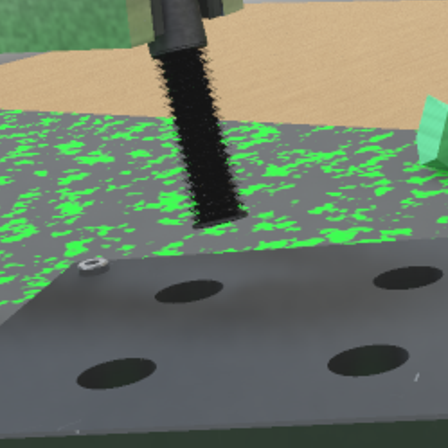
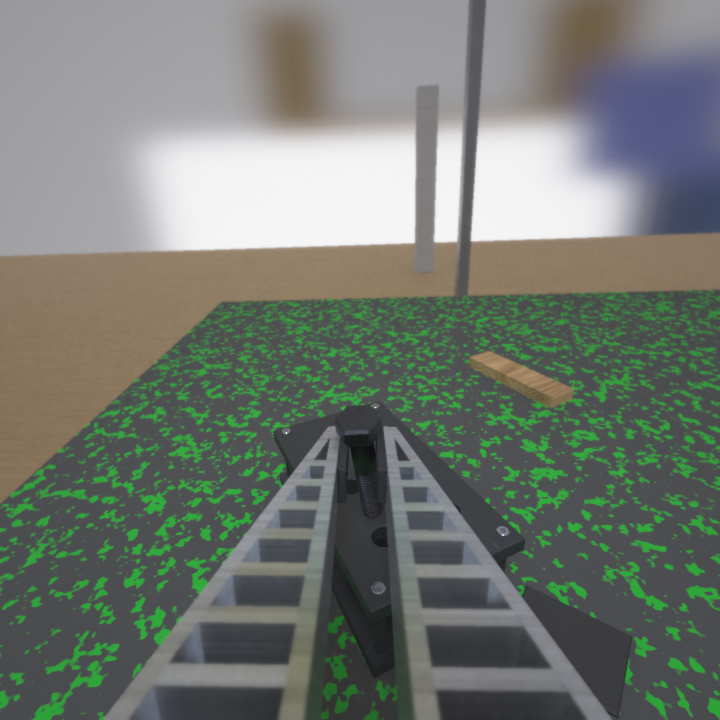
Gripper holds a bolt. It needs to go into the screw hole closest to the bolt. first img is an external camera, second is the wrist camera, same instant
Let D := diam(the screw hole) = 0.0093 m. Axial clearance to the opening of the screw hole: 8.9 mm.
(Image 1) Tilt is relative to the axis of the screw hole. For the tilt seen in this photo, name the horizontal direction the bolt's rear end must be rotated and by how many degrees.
Right, 4°

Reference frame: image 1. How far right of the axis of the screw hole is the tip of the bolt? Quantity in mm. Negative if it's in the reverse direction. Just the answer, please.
5.5

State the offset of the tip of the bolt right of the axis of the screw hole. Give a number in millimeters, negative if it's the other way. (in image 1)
5.5

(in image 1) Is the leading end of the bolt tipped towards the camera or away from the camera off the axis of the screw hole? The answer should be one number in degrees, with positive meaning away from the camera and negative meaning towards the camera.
-11

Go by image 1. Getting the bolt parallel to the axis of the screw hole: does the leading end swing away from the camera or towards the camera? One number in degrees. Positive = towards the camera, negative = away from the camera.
-11
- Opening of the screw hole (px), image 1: (189, 291)
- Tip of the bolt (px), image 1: (220, 222)
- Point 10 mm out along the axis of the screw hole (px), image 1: (177, 220)
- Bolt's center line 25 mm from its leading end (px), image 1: (176, 38)
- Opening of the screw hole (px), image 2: (383, 536)
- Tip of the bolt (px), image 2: (373, 509)
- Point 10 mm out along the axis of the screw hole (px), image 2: (383, 515)
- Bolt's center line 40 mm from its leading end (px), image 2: (359, 430)
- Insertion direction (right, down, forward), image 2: [0.04, 0.91, 0.42]
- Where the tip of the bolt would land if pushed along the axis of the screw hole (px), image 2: (373, 528)
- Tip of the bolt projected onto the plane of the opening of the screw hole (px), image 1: (230, 285)
